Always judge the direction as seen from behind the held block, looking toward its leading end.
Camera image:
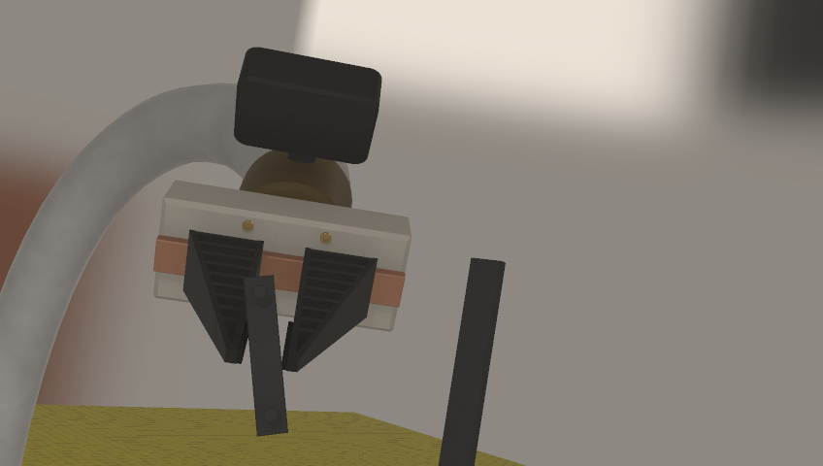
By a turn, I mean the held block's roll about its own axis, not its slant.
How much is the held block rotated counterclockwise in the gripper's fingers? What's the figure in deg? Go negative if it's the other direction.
-14
